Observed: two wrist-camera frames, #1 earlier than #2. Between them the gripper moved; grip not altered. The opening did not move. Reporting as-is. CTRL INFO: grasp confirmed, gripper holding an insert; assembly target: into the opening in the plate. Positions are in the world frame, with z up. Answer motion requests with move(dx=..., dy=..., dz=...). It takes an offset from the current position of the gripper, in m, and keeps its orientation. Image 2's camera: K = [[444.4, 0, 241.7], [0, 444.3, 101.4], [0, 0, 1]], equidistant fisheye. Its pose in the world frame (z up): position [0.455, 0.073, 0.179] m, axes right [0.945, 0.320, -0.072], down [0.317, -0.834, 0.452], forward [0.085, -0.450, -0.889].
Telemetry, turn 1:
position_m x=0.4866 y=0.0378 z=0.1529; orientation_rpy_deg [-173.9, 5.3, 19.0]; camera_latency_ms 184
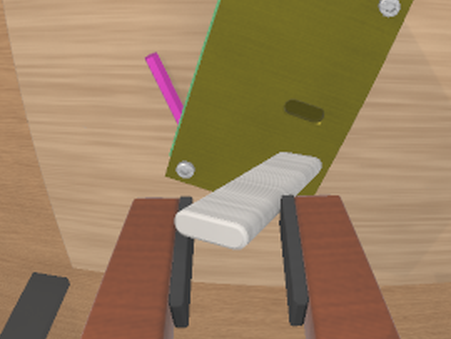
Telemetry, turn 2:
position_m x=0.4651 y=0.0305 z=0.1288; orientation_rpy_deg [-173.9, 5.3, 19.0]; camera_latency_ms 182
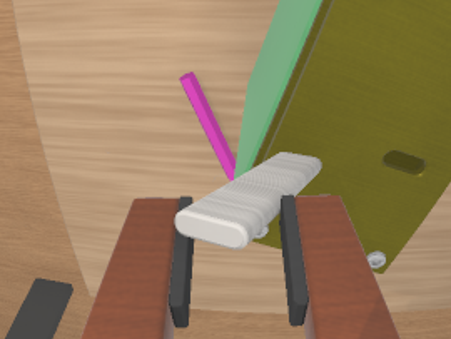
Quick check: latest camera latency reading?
182 ms

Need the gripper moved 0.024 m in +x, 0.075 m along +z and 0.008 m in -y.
move(dx=0.0240, dy=-0.0080, dz=0.0750)
